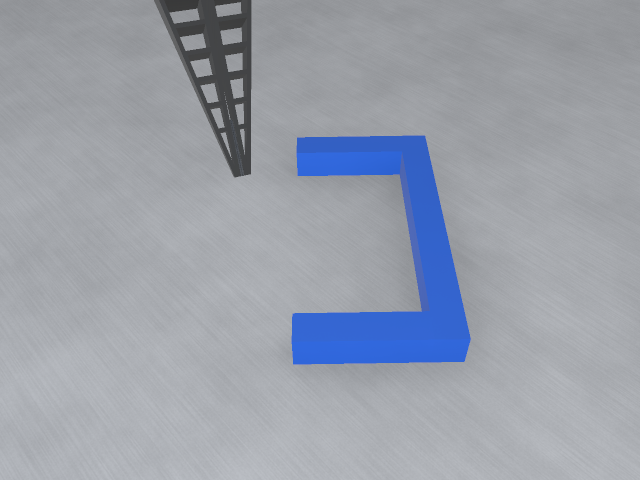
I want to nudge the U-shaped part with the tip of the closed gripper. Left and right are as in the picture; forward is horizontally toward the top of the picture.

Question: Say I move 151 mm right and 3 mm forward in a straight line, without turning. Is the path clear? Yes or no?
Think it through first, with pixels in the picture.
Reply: Path of the gripper's tip: (242, 175) to (538, 169)
Height above the table: 47 mm to 47 mm
Nothing is in the way.
Answer: Yes
